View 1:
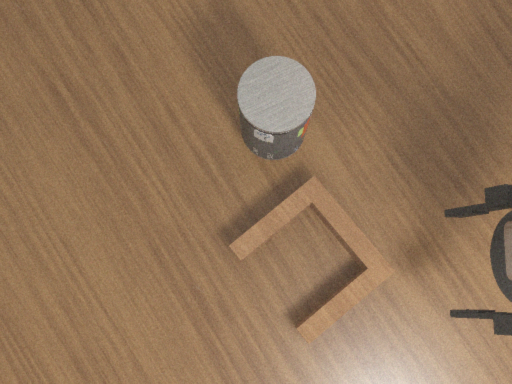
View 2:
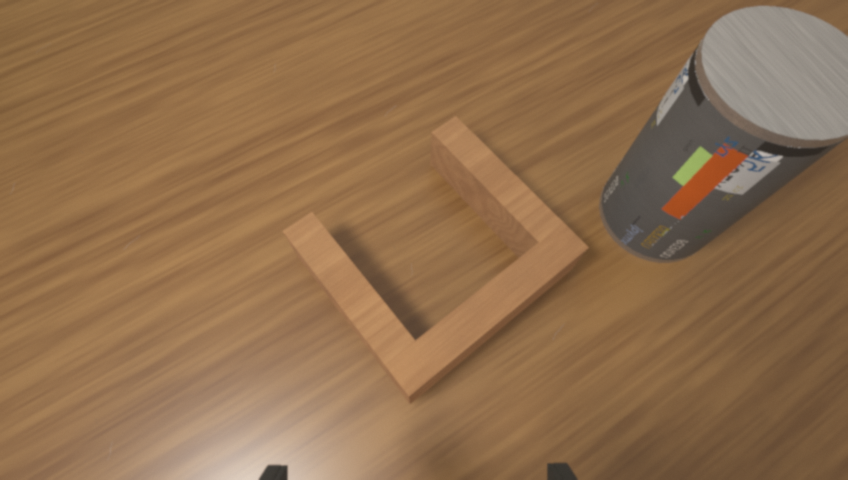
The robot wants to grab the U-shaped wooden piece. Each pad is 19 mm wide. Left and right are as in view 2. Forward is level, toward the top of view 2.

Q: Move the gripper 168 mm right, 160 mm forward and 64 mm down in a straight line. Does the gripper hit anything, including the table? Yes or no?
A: Yes
